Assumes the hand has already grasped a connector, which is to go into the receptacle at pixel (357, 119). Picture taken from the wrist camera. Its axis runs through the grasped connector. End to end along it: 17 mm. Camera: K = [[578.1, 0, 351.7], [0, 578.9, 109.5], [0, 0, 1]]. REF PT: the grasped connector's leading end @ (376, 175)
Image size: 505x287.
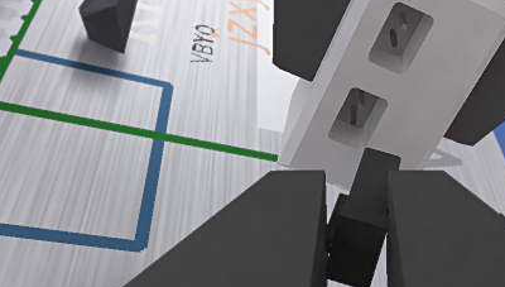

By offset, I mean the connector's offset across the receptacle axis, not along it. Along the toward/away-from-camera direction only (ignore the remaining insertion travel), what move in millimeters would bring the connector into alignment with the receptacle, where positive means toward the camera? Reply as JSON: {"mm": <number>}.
{"mm": 7}

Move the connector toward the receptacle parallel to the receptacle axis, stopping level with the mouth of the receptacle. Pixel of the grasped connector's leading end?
(376, 158)

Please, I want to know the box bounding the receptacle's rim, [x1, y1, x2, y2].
[325, 85, 390, 152]

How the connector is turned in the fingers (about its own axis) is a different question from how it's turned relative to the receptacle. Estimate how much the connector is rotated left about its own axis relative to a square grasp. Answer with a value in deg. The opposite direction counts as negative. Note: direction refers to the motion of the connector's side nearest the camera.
-12

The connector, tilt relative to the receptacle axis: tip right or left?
right

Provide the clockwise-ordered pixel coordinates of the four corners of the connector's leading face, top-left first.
(365, 145), (402, 155), (387, 204), (353, 194)

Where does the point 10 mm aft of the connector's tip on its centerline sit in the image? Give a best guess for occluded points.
(365, 216)

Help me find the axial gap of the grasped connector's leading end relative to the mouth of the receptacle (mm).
5

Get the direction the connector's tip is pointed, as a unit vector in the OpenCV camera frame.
[0.20, -0.45, 0.87]

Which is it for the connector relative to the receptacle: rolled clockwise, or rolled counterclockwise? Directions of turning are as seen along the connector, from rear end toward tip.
counterclockwise
